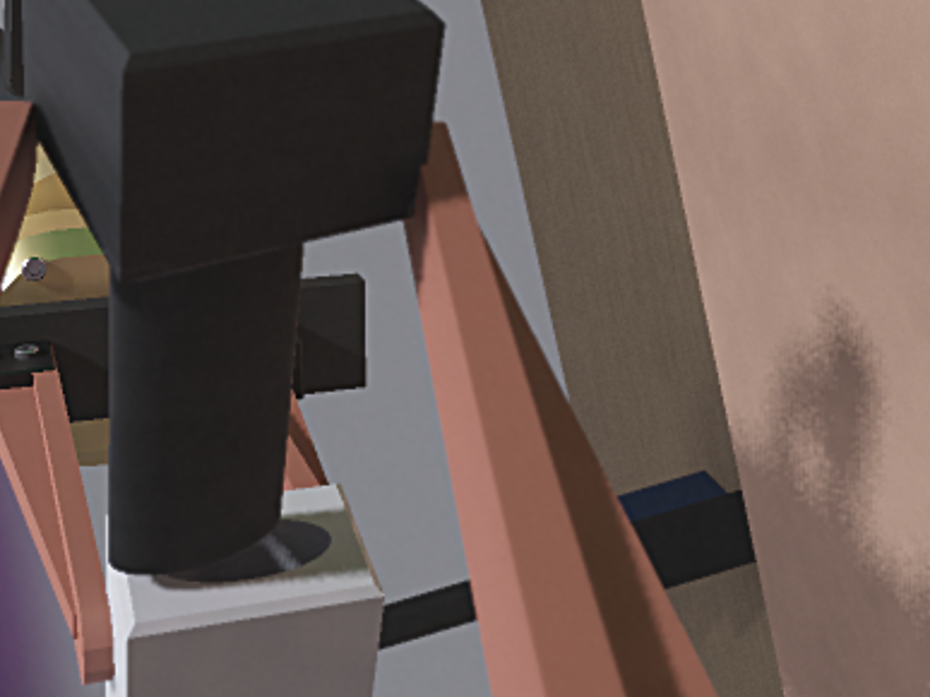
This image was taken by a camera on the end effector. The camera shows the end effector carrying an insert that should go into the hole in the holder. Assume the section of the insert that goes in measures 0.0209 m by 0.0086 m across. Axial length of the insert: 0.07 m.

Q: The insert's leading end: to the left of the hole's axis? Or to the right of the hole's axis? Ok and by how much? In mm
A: Left, 5.4 mm
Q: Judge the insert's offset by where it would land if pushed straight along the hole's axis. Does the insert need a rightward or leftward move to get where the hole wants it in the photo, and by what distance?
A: Rightward, 5.4 mm
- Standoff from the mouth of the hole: 3.2 mm
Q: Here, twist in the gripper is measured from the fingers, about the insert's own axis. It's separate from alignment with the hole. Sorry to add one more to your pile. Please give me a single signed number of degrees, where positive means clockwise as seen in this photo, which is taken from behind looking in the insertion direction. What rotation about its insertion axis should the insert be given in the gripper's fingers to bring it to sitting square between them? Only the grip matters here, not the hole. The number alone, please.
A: 24
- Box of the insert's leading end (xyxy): [108, 497, 281, 575]
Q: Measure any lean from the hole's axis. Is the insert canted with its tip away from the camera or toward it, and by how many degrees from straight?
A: Tip away from the camera, 2°
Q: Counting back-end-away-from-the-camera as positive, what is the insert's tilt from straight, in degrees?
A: -2 degrees
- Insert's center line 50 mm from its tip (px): (214, 157)
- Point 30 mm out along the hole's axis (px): (256, 336)
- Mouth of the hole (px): (243, 549)
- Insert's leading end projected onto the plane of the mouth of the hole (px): (196, 556)
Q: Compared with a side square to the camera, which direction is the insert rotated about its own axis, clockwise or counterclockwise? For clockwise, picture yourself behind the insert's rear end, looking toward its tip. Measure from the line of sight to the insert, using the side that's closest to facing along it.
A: Counterclockwise
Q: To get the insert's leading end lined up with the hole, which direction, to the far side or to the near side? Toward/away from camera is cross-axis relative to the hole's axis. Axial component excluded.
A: Far side
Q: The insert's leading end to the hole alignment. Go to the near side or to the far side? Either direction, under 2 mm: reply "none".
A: none
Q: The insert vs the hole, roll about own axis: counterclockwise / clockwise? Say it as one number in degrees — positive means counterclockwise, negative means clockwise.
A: 12
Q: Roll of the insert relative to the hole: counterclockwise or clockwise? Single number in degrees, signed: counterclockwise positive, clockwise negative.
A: 12
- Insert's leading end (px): (197, 535)
